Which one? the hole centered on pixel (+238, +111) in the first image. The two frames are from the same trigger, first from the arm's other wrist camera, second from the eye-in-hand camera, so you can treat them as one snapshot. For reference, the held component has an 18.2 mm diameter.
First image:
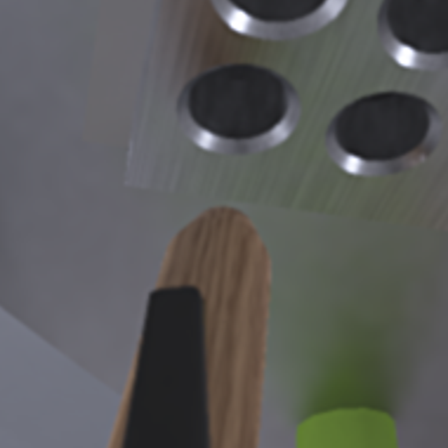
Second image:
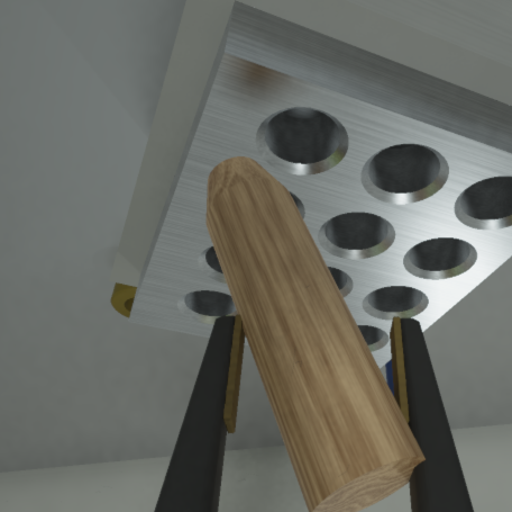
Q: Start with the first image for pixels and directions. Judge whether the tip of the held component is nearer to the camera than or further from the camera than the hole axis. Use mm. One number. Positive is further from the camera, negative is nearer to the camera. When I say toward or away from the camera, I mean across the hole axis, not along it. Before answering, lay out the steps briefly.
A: The first image: tip at (223, 235), hole at (238, 111)
The second image: tip at (234, 177), hole at (302, 143)
Let g be the gap along the axis, d the offset away from the first image's camera, and s the offset to the right in the first image
s ≈ -3.1 mm
In the first image it looks 22.1 mm out along the axis: 0.68 g + 0.73 d + 0.01 s = 22.1
In the second image it looks -14.2 mm across the axis (right is positive): -0.99 d - 0.11 s = -14.2
Solving: g = 16.8 mm, d = 14.7 mm
Answer: 14.7

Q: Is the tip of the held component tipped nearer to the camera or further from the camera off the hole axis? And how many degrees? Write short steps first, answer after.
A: If it were straight, the held component would be seen about 52° from end-on
It's seen about 30° from end-on
Its back end leans 52 - 30 = 22° nearer to the camera, so its tip points further from the camera
Answer: 22° further

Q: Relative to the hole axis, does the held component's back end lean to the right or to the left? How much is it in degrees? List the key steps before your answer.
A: Tip at (223, 235)
20 mm back along its center line: (211, 298)
If it were straight, that would be at (223, 331)
The difference has a component of 10.7 px to the left
At about 6.22 px/mm, that's 10.7 / 6.22 = 1.7 mm
Its back end leans asin(1.7 / 20) = 5° that way, so its tip points to the right
Answer: 5° left
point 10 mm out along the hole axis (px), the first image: (239, 151)
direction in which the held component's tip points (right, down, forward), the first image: [0.10, -0.44, 0.89]
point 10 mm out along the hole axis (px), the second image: (300, 173)
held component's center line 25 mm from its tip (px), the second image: (272, 265)
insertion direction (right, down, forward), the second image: [0.01, -0.75, 0.66]
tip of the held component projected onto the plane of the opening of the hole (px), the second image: (242, 125)
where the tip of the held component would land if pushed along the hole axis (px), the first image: (222, 166)

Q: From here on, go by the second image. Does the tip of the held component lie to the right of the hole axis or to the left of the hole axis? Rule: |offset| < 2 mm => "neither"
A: left

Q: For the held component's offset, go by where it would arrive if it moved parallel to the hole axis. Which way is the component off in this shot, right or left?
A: It's off to the left.
